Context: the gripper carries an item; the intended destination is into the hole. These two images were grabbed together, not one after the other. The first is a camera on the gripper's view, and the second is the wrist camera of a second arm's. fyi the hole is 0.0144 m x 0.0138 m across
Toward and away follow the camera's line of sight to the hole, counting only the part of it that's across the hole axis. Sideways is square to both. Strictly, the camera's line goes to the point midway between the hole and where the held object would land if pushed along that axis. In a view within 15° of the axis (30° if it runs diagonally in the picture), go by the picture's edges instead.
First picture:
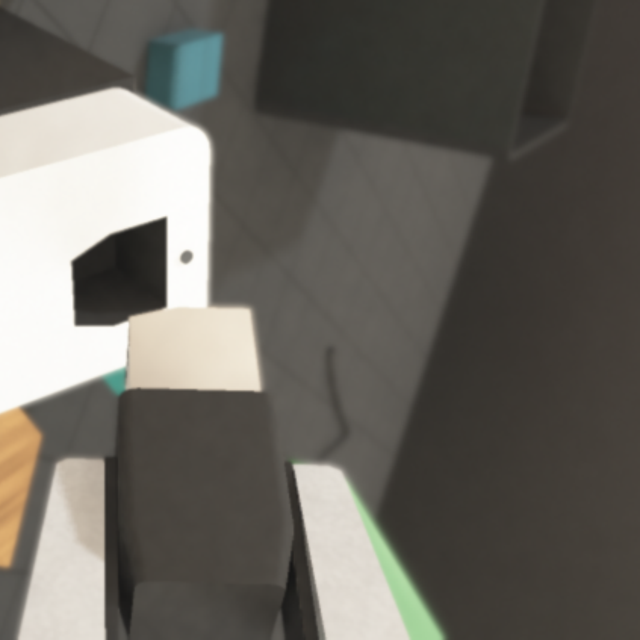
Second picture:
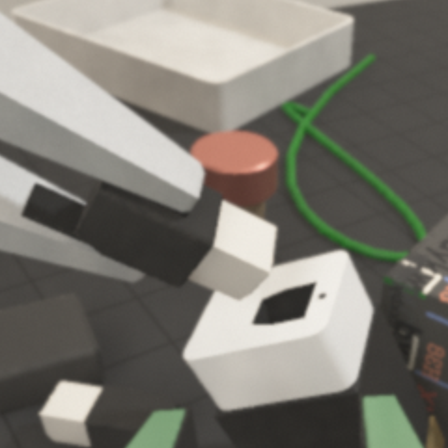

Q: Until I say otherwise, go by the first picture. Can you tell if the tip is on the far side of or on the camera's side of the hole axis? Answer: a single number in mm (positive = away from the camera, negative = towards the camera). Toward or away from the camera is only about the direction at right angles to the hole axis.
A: 3.0
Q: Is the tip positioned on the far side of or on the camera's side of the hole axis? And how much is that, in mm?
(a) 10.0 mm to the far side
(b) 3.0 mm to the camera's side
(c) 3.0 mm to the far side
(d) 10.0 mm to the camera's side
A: c
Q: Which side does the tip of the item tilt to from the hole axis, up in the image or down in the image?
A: up
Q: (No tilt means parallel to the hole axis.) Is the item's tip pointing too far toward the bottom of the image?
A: No
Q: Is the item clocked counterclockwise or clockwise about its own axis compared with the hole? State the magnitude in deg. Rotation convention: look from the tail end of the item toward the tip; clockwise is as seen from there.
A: 0.0 degrees
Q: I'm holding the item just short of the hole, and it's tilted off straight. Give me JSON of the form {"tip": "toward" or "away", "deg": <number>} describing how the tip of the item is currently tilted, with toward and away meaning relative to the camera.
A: {"tip": "away", "deg": 11.1}
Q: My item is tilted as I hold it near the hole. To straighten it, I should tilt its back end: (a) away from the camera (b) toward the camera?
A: a
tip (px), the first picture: [184, 344]
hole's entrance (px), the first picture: [121, 278]
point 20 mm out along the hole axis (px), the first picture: [214, 351]
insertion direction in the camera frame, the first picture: [-0.51, -0.42, 0.75]
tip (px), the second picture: [257, 268]
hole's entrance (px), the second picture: [283, 305]
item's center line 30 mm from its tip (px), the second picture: [123, 205]
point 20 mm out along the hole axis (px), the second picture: [243, 234]
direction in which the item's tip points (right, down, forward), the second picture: [0.82, 0.36, 0.45]
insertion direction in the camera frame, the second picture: [0.37, 0.73, 0.57]
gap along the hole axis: 12.9 mm
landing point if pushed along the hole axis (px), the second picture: [283, 313]
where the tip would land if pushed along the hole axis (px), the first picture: [127, 298]
